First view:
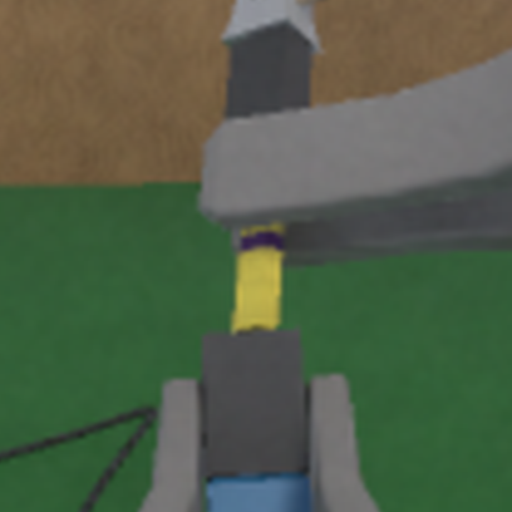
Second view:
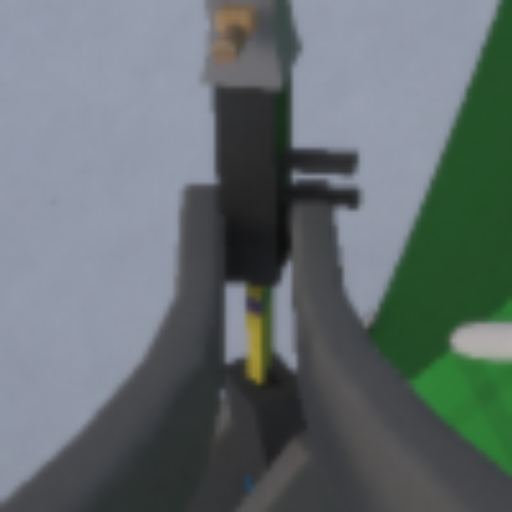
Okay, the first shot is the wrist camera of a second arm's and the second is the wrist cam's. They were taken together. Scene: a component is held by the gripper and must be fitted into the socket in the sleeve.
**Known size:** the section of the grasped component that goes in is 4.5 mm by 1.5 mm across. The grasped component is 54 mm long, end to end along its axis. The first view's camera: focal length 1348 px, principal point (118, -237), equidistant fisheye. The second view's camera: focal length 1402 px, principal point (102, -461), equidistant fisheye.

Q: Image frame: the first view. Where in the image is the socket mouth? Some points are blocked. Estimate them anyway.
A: (249, 339)
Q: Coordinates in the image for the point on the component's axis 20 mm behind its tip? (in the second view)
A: (255, 182)
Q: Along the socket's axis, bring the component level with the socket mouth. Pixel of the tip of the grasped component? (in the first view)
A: (251, 338)
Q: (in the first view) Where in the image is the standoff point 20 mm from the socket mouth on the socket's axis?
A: (237, 135)
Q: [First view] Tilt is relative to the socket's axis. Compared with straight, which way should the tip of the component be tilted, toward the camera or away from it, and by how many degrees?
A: Away from the camera, 7°
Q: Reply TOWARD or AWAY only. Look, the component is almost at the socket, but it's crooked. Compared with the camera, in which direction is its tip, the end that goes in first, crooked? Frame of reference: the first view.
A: TOWARD
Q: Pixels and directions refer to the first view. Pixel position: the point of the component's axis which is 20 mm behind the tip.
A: (265, 137)
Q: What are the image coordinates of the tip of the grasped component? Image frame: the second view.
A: (259, 370)
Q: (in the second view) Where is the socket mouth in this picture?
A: (263, 376)
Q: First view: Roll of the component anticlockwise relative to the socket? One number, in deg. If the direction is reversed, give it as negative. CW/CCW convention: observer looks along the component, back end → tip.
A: -35
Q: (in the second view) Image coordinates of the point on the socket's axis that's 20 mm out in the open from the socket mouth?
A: (222, 184)
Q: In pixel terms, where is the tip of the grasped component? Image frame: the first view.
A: (251, 329)
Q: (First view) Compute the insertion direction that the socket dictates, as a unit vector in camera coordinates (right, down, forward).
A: [0.01, 0.76, -0.65]
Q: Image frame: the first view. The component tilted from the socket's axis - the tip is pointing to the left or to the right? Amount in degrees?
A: Left, 7°
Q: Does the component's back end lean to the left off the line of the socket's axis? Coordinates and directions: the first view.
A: No
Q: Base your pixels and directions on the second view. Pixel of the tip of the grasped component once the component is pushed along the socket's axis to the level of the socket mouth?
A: (261, 377)
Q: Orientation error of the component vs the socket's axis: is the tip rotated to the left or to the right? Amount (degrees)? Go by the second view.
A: Left, 8°
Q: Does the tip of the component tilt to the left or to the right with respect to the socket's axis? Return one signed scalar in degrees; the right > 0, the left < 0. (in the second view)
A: -8
